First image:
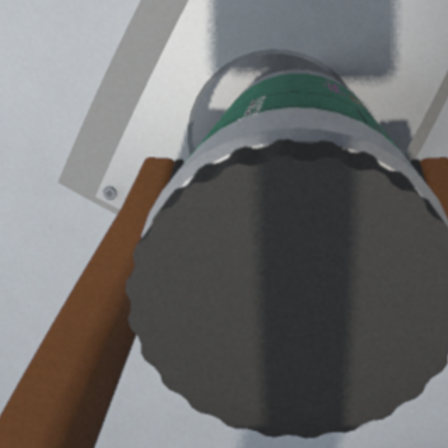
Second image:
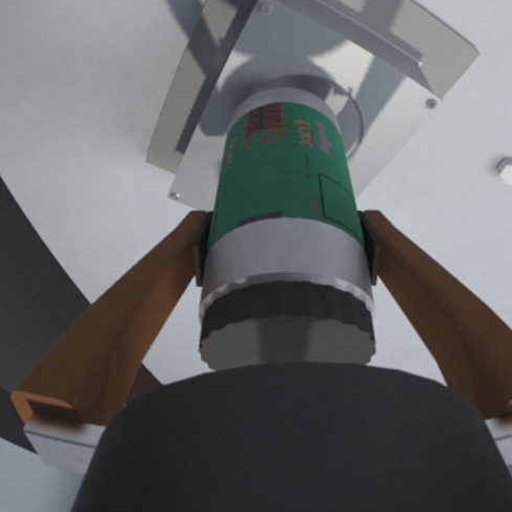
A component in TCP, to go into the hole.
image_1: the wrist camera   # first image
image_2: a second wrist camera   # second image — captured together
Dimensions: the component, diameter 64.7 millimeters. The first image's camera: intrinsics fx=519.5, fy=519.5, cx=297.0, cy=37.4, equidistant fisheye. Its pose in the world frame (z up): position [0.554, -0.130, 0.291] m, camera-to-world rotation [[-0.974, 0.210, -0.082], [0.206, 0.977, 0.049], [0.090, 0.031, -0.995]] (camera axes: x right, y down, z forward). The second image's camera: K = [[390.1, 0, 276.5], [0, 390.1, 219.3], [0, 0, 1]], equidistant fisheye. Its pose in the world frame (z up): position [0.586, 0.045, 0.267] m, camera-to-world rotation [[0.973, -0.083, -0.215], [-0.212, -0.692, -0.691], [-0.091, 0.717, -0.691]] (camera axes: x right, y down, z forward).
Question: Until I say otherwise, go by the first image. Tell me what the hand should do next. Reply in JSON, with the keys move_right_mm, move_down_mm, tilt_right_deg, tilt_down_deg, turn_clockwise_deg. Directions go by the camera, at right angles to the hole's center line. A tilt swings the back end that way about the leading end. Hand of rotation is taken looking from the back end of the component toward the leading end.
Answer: {"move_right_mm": -8.8, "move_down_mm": -1.6, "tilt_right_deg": 5, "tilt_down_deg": 0, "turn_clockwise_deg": 0}
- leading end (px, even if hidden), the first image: x=297, y=145
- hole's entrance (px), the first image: x=275, y=137
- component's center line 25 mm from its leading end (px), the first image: x=297, y=160
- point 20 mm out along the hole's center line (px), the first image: x=278, y=148
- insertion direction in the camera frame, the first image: [-0.09, -0.03, 1.00]
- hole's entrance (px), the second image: x=299, y=130
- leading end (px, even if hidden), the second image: x=283, y=135
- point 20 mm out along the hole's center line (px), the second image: x=297, y=150
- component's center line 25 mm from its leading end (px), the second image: x=284, y=161
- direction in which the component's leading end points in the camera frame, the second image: [0.00, -0.72, 0.69]
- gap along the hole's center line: 8.4 mm
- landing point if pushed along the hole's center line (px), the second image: x=284, y=127
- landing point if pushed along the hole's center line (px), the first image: x=295, y=140
